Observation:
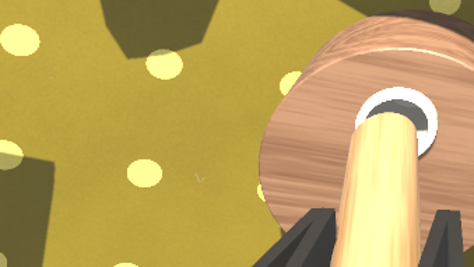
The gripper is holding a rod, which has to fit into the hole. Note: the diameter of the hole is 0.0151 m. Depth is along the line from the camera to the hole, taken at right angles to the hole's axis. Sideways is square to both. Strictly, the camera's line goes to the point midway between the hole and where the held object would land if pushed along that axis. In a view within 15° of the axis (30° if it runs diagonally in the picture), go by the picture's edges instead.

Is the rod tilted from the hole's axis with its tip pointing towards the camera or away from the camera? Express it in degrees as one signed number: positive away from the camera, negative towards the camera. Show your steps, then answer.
Tip at (384,137)
30 mm back along its center line: (378,228)
If it were straight, that would be at (346,239)
The difference has a component of 14.7 px towards the camera
At about 5.0 px/mm, that's 14.7 / 5.0 = 2.9 mm
Its back end leans asin(2.9 / 30) = 6° that way, so its tip points away from the camera
Final answer: 6
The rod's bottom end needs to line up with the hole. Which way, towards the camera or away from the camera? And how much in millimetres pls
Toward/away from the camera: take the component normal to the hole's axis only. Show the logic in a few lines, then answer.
Tip at (384,137), hole at (396,127)
Gap along the axis ≈ 8.3 mm
Pushed straight in, it lands at (392,116)
Its miss has a component of 9.6 px towards the camera
Scale that way ≈ 3.81 px/mm
Offset = 9.6 / 3.81 = 2.5 mm
Final answer: Away, 2.5 mm
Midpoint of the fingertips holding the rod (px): (387,249)
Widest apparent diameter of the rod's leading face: 49 px
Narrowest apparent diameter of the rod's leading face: 40 px
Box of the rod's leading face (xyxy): [360, 116, 408, 158]
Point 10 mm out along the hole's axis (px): (387,153)
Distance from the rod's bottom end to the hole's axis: 3.1 mm
